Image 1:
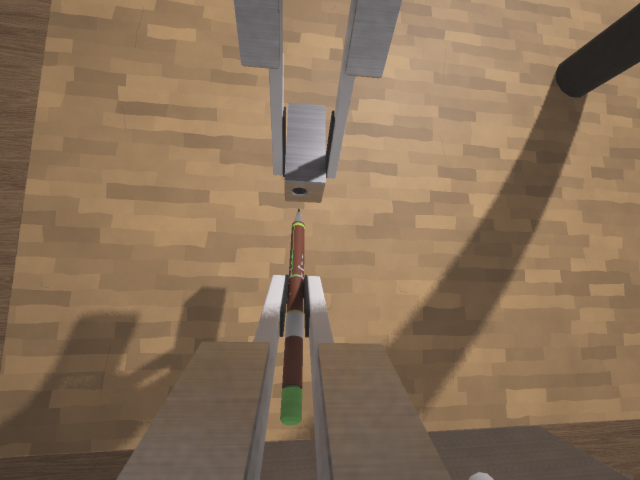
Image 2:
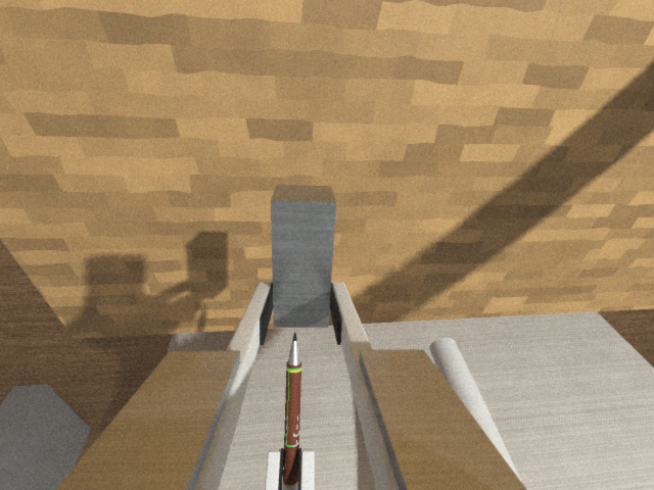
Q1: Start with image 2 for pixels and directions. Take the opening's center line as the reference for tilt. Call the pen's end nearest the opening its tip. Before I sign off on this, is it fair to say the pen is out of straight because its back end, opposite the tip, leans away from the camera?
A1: No
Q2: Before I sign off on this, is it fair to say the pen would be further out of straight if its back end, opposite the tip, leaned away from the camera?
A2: No
